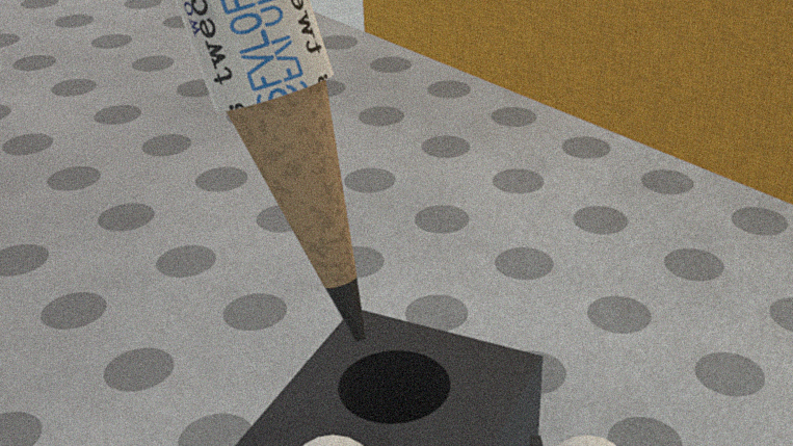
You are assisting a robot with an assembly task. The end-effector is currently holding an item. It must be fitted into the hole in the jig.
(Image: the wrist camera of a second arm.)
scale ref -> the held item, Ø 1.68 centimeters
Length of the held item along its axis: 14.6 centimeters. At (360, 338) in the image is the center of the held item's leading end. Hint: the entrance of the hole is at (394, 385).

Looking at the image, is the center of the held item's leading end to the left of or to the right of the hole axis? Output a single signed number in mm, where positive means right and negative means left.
-4.7
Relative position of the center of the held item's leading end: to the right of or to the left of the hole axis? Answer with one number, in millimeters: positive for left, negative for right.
+4.7
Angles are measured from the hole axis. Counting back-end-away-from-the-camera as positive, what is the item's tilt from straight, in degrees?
17 degrees
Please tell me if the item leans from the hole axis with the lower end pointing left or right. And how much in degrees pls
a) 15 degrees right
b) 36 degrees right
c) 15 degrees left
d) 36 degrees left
a
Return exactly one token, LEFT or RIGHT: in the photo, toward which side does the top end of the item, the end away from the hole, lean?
LEFT
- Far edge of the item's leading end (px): (360, 336)
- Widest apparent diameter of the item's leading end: 11 px
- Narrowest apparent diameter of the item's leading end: 4 px
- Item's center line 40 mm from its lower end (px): (269, 76)
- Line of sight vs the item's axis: 71 degrees
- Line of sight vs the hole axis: 50 degrees
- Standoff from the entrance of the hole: 9.1 mm
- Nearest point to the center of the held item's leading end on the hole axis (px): (392, 338)
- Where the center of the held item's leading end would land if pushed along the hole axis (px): (363, 386)
